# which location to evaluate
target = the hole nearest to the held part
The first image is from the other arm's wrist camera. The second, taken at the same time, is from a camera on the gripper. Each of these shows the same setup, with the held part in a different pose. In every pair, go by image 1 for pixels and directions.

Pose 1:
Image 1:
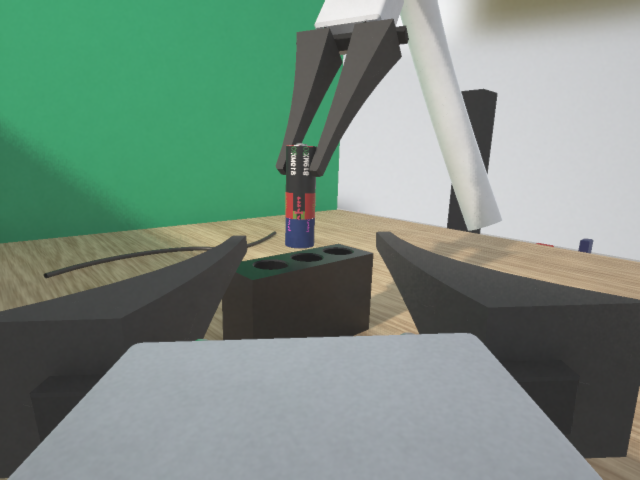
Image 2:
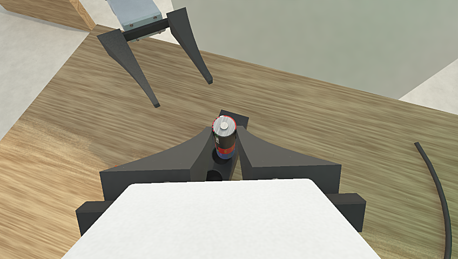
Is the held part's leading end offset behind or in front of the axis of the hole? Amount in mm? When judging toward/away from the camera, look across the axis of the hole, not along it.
Behind, 0.7 mm
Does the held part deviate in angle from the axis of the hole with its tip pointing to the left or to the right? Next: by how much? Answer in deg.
0 deg
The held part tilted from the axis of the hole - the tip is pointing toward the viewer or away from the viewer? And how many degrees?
0 deg

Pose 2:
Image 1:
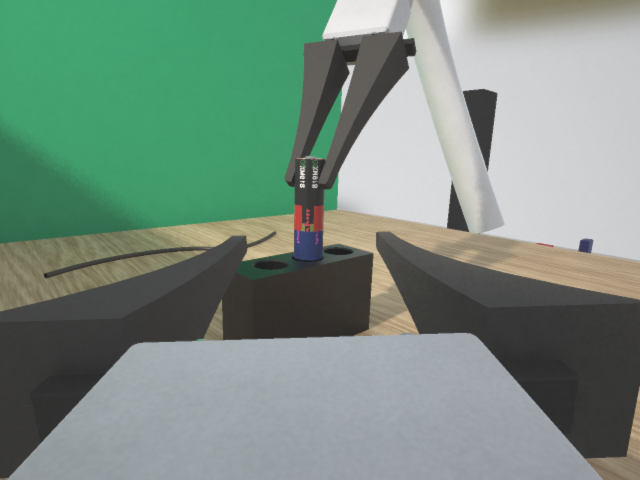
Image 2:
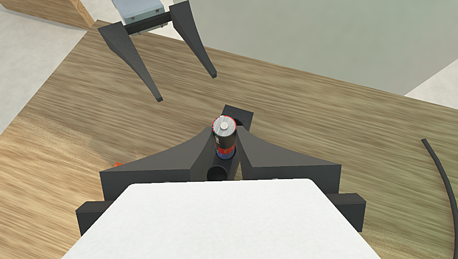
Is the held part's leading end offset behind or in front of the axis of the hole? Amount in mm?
Behind, 0.1 mm
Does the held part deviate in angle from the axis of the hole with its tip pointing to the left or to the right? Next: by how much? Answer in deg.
0 deg
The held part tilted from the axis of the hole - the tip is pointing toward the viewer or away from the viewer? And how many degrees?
0 deg

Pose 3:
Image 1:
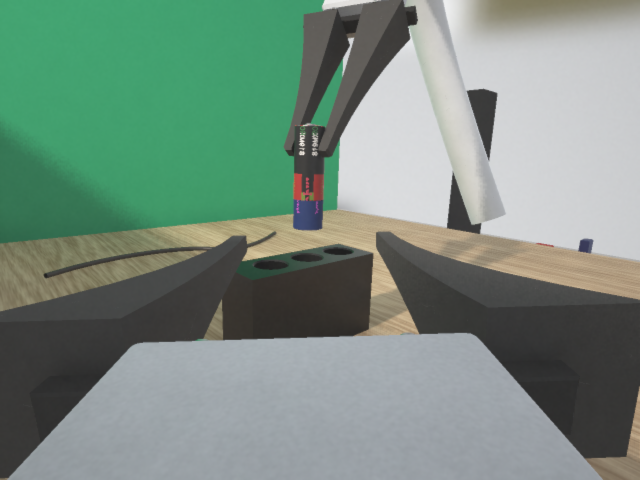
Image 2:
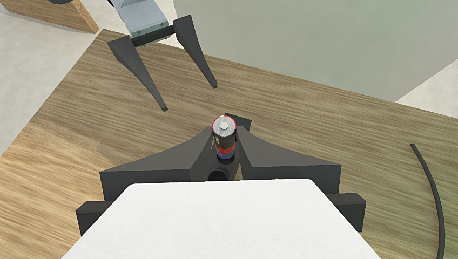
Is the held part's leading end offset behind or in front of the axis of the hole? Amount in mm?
0.0 mm
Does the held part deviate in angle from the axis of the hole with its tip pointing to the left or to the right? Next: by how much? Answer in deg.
0 deg
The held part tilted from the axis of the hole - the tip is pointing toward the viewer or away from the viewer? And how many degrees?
0 deg

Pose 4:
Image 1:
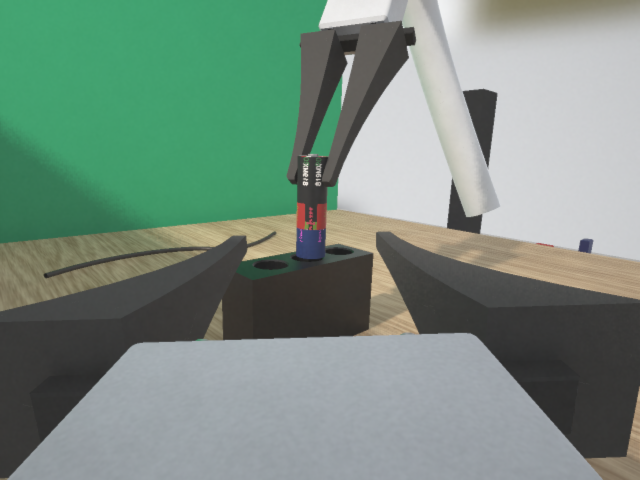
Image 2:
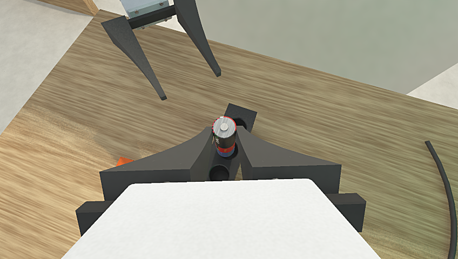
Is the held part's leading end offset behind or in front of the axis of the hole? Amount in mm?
In front, 2.7 mm
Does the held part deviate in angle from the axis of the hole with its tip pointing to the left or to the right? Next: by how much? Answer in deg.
0 deg
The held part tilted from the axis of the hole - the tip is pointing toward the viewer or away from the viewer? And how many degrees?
0 deg

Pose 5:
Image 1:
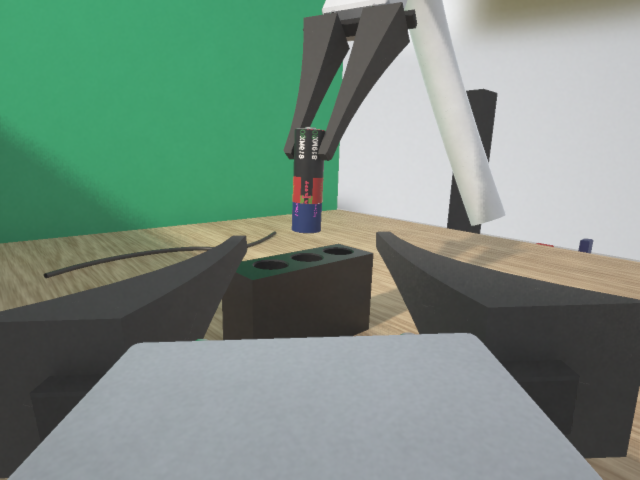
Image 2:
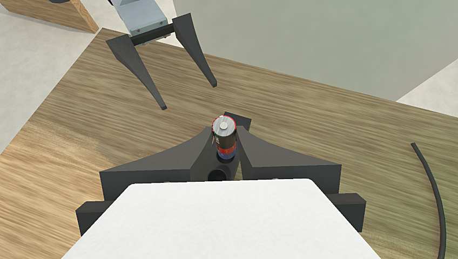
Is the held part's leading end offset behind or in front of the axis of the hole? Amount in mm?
Behind, 1.6 mm
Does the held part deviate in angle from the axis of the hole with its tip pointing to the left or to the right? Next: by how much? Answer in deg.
Left, 1 deg
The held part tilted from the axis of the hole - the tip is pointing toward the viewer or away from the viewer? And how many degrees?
Away, 1 deg
